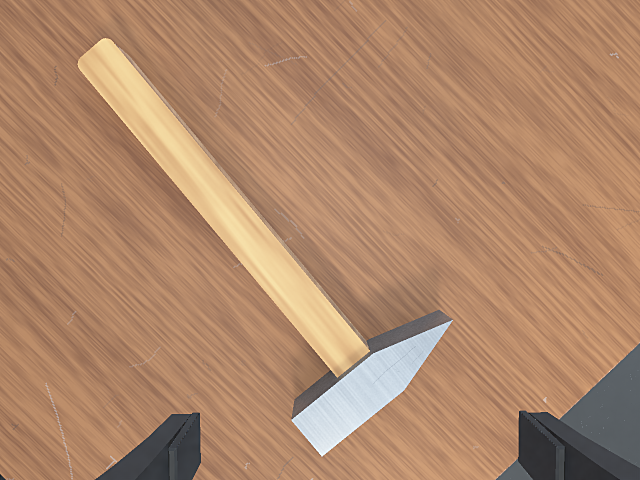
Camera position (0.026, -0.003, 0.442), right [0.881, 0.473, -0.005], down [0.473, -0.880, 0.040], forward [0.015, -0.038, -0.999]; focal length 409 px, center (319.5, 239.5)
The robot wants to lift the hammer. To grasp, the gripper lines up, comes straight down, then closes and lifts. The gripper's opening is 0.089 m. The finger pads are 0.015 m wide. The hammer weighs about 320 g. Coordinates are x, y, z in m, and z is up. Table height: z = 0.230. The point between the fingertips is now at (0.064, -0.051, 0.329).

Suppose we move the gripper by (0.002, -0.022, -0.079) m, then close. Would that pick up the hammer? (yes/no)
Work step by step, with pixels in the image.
Open fingertips: (233, 391) and (420, 390)
Their height above the table: 0.020 m
Way in: clear.
The fingers overlap it by 0.003 m from their tips.
Width at the pads: 0.050 m
Once gripped, the pads press on it head-on.
Weight: about 320 g
Center of mass: (345, 360), 0.014 m horizontally from the middle of where it's gripped
The pads can hold that.
Answer: yes

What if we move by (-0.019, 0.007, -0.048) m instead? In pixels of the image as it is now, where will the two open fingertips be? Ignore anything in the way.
(201, 337) and (426, 336)

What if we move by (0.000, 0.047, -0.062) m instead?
(294, 267) and (502, 265)
